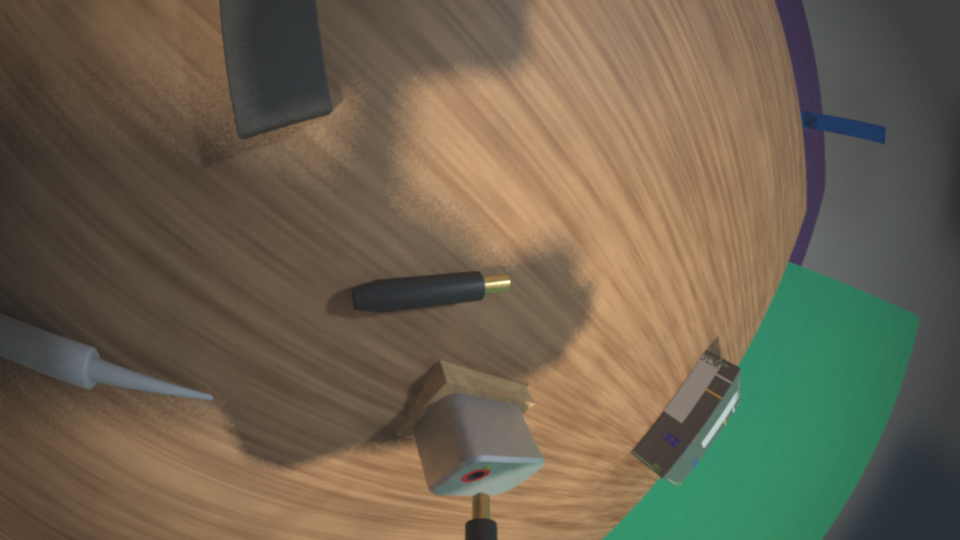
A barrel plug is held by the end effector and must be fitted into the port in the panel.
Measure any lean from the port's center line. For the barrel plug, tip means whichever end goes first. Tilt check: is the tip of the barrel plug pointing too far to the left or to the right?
right
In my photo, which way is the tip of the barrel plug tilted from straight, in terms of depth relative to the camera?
Away from the camera
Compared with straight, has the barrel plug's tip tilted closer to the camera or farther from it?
Farther from the camera.
